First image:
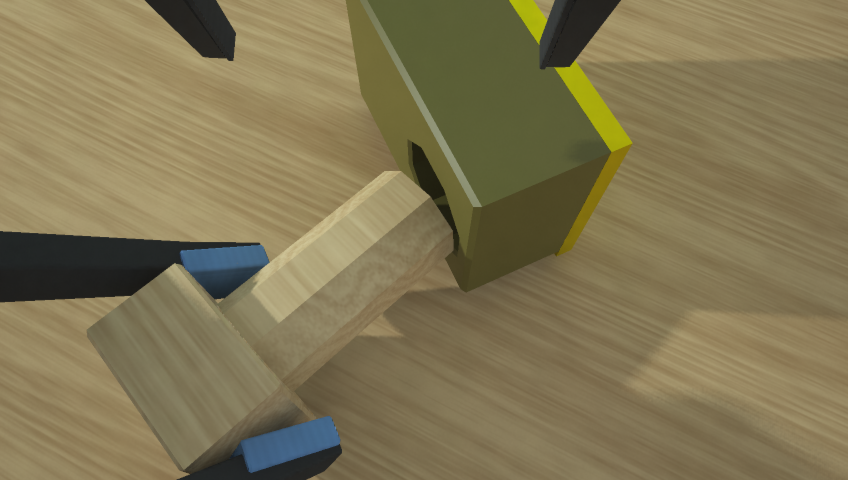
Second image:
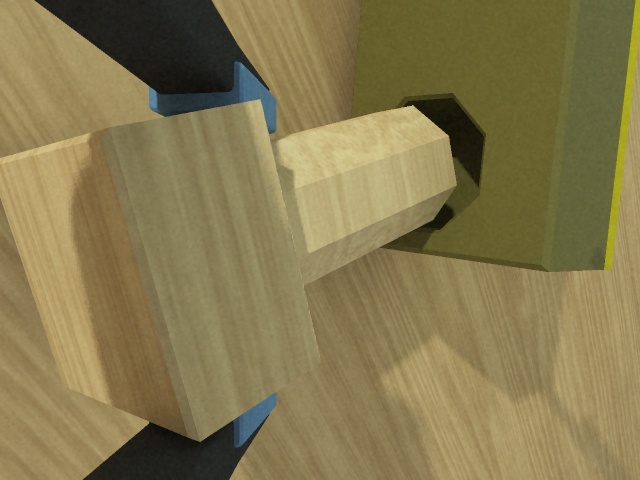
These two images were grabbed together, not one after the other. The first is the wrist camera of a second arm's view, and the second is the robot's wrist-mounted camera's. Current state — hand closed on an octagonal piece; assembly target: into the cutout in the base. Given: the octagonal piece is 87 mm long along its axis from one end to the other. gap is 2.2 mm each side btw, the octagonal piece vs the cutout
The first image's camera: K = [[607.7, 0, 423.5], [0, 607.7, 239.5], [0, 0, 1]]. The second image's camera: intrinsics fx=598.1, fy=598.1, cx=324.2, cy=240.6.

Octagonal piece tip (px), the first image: (419, 210)
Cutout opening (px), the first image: (432, 198)
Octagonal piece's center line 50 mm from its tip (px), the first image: (284, 323)
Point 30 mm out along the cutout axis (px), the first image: (337, 237)
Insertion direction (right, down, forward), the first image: [0.91, -0.39, 0.16]
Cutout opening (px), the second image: (421, 163)
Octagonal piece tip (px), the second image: (403, 166)
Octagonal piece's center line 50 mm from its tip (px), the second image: (256, 221)
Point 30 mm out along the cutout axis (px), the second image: (343, 148)
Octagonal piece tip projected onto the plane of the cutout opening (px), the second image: (414, 168)
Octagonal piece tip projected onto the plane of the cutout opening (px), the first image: (434, 204)
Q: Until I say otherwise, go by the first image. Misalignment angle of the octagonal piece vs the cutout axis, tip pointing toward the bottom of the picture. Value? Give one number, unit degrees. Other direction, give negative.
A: -16
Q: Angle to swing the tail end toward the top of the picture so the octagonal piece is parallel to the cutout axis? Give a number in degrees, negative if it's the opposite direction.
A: 16
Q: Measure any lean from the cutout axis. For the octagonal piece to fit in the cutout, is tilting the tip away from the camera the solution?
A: No
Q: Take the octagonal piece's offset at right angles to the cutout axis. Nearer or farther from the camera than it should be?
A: farther
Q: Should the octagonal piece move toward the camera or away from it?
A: toward
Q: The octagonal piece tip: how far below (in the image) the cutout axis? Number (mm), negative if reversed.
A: 1.9
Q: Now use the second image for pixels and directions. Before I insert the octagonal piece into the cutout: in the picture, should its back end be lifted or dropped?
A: Lifted
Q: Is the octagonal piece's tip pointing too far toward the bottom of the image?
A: No
